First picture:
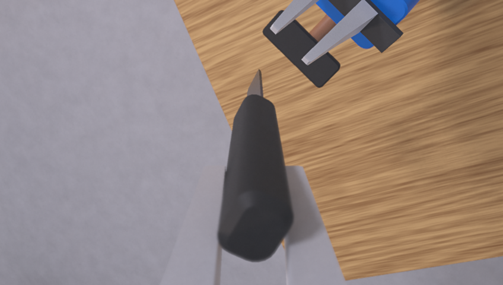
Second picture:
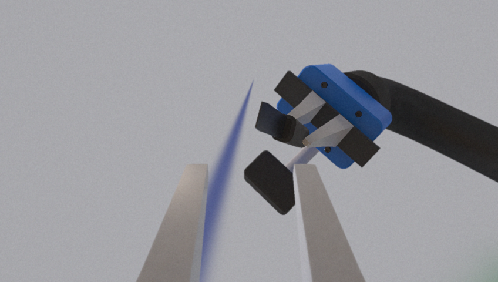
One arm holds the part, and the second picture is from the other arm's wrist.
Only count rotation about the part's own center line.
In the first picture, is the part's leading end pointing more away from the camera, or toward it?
away
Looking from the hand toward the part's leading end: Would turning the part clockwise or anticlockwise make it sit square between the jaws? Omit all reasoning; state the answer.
anticlockwise
